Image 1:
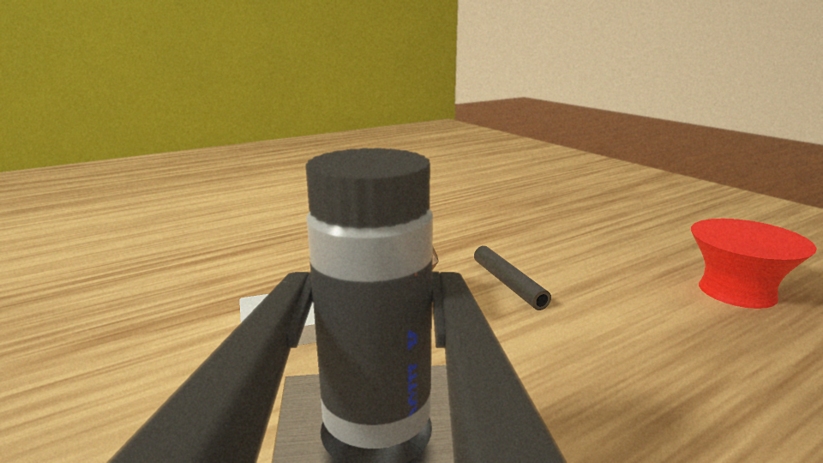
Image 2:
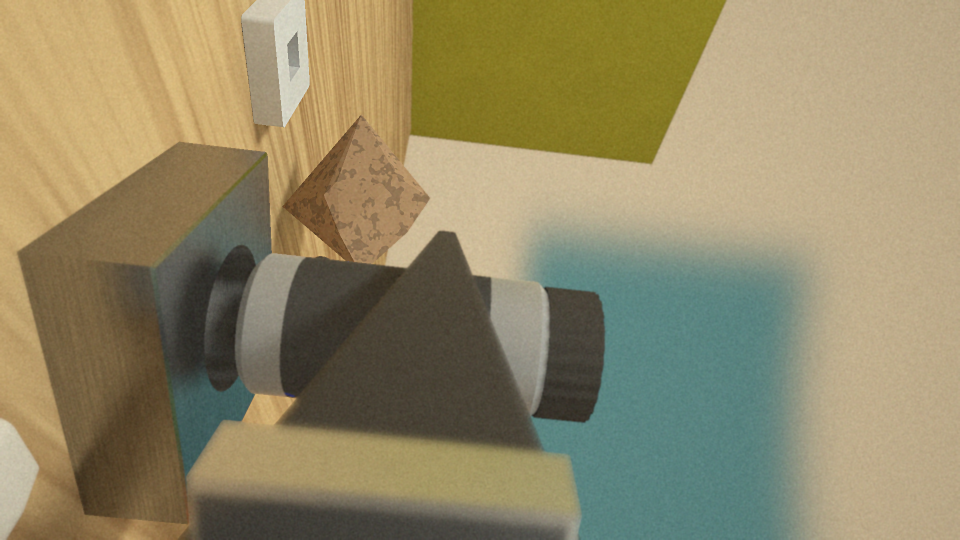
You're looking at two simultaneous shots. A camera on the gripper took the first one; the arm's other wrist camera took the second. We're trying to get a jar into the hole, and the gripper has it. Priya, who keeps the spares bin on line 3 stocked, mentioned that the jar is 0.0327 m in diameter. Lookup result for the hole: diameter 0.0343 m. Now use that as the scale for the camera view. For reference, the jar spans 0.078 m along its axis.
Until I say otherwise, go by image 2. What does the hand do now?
It's lined up and straight, so guide it straight in.
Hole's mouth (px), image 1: [376, 426]
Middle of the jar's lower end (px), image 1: [376, 413]
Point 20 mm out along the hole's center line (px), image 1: [374, 372]
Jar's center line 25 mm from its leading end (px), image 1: [374, 343]
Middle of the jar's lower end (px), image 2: [257, 321]
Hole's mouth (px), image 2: [234, 317]
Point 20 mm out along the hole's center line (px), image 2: [320, 326]
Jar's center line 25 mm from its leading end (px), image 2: [364, 333]
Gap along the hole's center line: 5.5 mm
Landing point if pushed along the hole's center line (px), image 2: [233, 319]
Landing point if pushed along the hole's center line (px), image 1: [377, 428]
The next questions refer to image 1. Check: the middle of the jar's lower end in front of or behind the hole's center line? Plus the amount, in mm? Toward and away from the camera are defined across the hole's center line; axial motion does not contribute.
0.5 mm in front
